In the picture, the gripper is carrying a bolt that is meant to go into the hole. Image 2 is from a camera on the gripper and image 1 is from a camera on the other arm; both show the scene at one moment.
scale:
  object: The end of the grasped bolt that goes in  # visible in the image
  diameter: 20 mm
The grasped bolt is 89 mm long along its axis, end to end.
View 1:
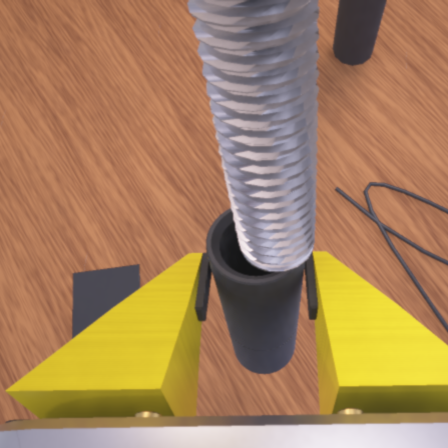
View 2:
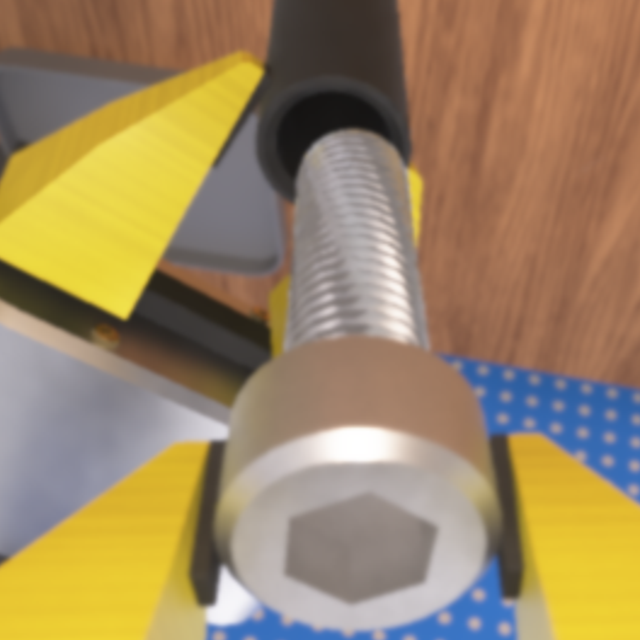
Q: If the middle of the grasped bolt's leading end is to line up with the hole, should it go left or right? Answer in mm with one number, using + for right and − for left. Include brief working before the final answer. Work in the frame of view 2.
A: Leading end at [353, 179], hole at [334, 151]
Gap along the axis ≈ 1.1 mm
Pushed straight in, it lands at [353, 176]
Its miss has a component of 19.5 px right
Scale that way ≈ 5.66 px/mm
Offset = 19.5 / 5.66 = 3.4 mm
So: -3.4

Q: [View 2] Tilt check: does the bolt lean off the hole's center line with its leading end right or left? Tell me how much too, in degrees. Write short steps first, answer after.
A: Leading end at [353, 179]
50 mm back along its center line: [356, 340]
If it were straight, that would be at [355, 370]
The difference has a component of 0.3 px right
At about 7.15 px/mm, that's 0.3 / 7.15 = 0.0 mm
Its tail end leans asin(0.0 / 50) = 0° that way
So: 0 degrees

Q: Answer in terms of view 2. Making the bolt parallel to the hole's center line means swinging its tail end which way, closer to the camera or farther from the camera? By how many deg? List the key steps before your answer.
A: If it were straight, the bolt would be seen about 32° from end-on
It's seen about 26° from end-on
Its tail end leans 32 - 26 = 6° closer to the camera, so its leading end points farther from the camera
So: 6 degrees farther

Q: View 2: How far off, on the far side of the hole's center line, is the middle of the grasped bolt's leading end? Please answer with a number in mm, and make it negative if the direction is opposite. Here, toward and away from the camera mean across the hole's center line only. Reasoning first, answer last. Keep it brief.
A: View 2: leading end at [353, 179], hole at [334, 151]
View 1: leading end at [277, 243], hole at [256, 239]
Let g be the gap along the axis, d the offset away from view 2's camera, and s the offset to the right in view 2
s ≈ 3.4 mm
In view 2 it looks 4.8 mm out along the axis: 0.5 g + 0.86 d - 0.02 s = 4.8
In view 1 it looks -1.4 mm out along the axis: 0.57 g - 0.71 d + 0.42 s = -1.4
Solving: g = 1.2 mm, d = 5.0 mm
So: 5.0
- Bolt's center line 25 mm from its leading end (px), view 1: [270, 169]
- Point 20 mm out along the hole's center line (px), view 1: [252, 189]
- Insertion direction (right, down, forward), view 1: [0.01, 0.54, 0.84]
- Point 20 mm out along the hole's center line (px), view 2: [333, 216]
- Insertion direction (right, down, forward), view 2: [-0.05, -0.72, 0.69]
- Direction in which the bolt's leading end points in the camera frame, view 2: [-0.06, -0.64, 0.76]
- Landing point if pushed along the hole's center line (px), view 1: [277, 245]
